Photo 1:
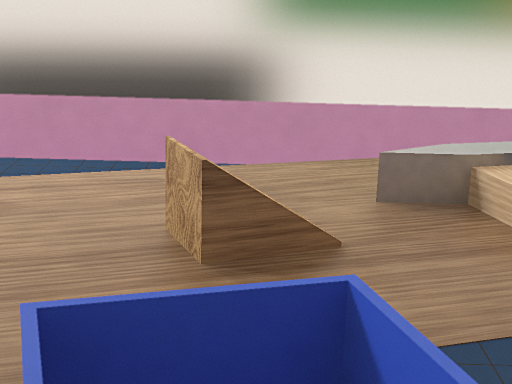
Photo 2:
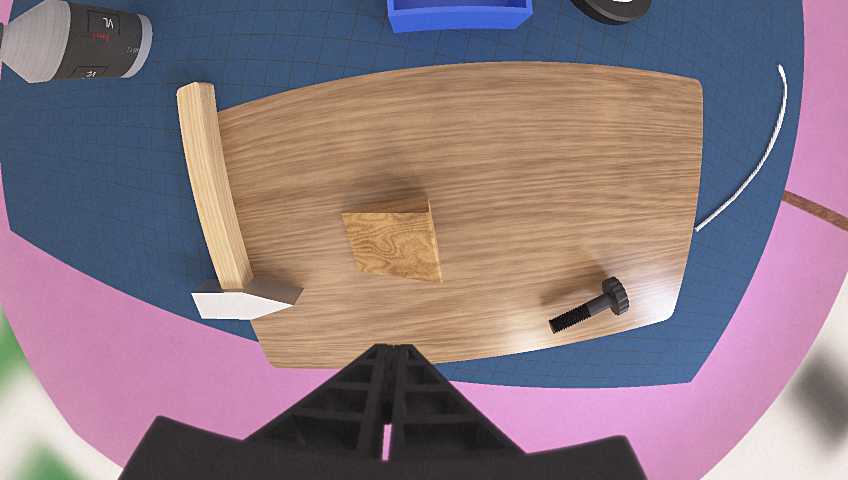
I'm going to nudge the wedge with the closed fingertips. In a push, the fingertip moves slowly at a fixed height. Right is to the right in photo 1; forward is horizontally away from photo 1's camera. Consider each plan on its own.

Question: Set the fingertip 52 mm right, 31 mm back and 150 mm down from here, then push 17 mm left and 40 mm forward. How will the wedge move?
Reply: It slides, and turns counterclockwise by about 25° (seen from above).

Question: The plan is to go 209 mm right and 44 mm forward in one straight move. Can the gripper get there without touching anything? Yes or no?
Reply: Yes
